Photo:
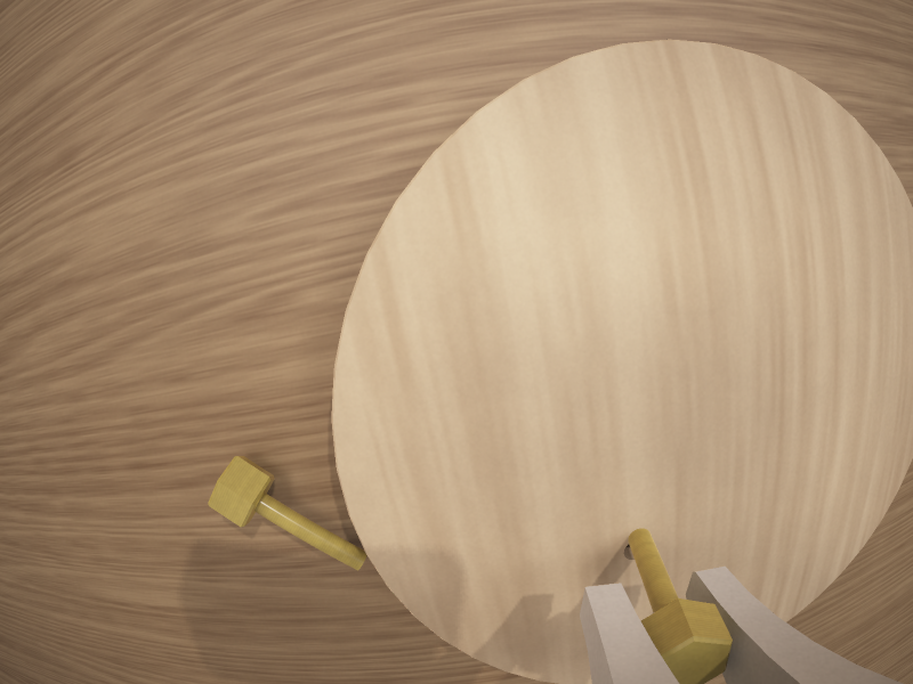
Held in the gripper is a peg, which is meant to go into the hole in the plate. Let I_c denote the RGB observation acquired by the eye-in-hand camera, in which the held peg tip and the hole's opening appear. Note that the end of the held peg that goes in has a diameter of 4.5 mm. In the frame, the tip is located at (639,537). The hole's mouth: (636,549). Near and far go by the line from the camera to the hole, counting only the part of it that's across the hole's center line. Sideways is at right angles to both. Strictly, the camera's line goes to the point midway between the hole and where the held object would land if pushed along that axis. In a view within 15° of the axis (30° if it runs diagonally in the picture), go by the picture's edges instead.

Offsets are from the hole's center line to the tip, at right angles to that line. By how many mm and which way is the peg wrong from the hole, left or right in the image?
1.6 mm right
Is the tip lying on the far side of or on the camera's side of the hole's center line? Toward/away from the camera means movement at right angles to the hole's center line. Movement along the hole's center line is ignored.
camera's side
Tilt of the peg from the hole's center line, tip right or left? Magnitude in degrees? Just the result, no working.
5 degrees right
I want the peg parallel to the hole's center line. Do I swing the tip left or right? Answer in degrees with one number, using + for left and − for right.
5
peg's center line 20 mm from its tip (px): (667,609)
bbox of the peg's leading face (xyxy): [628, 528, 650, 547]
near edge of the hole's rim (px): (631,541)
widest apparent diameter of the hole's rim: 26 px
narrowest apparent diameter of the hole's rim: 18 px
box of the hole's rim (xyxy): [623, 539, 648, 559]
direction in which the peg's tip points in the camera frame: [0.10, -0.20, 0.97]
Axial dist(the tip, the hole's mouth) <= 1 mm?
yes
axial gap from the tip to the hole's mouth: 0.4 mm
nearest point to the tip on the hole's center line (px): (636,550)
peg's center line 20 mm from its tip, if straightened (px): (679,607)
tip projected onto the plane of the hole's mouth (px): (638,536)
